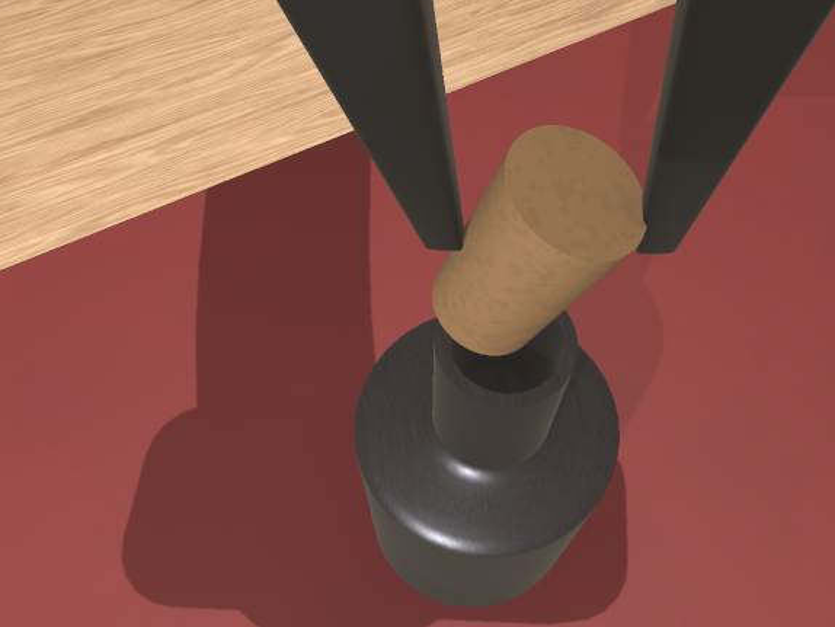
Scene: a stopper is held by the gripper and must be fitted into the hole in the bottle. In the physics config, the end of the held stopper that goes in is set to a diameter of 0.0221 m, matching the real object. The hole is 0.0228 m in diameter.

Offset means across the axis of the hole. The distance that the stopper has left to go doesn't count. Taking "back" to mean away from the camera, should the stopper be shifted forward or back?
forward

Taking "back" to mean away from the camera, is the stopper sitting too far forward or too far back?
too far back

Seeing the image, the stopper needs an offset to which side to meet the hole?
The right

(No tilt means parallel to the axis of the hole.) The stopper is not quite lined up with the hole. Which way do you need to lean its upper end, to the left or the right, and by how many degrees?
To the left, 17°

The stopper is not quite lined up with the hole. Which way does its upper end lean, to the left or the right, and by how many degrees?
To the right, 17°
